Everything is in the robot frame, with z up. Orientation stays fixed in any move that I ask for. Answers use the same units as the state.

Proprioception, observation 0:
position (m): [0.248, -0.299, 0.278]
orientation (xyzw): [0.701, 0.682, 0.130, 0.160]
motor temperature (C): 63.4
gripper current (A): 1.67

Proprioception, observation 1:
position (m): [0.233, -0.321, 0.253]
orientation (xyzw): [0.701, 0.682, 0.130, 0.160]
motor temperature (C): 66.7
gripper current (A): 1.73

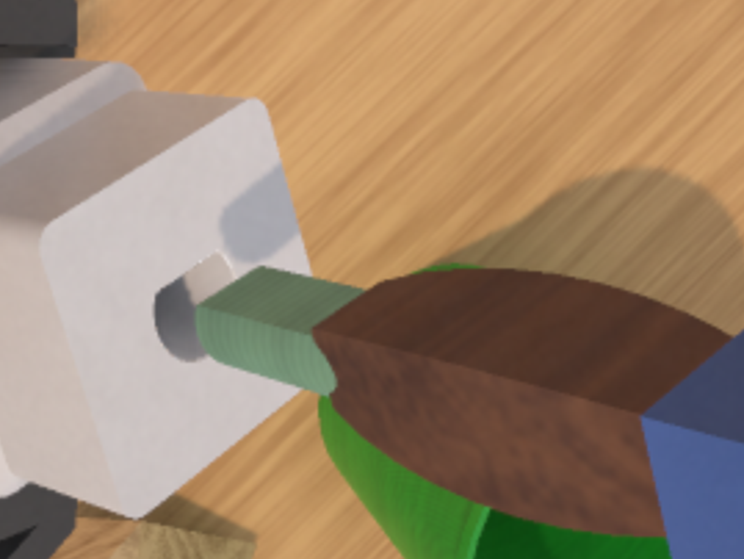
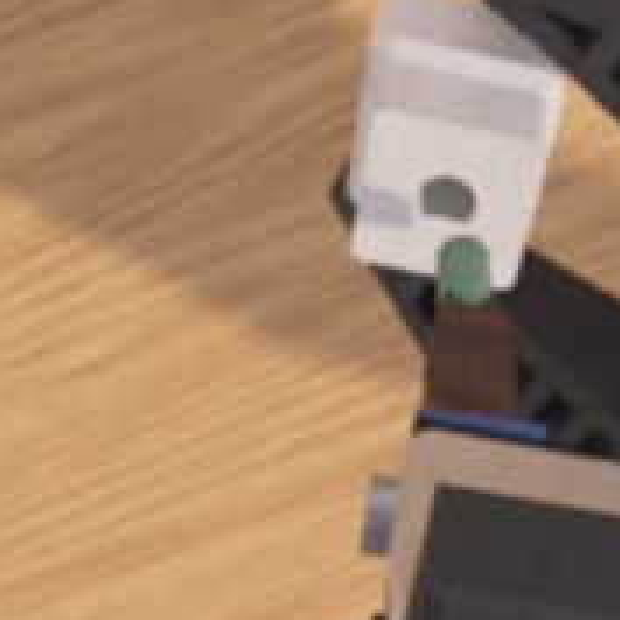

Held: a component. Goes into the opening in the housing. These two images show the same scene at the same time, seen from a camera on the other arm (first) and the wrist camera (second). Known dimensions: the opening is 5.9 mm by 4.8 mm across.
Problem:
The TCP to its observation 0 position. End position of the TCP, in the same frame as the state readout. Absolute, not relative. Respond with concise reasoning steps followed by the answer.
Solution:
Now at [0.233, -0.321, 0.253]
Move by [0.015, 0.022, 0.025]
x: 0.233 + 0.015 = 0.248
y: -0.321 + 0.022 = -0.299
z: 0.253 + 0.025 = 0.278
=> [0.248, -0.299, 0.278]
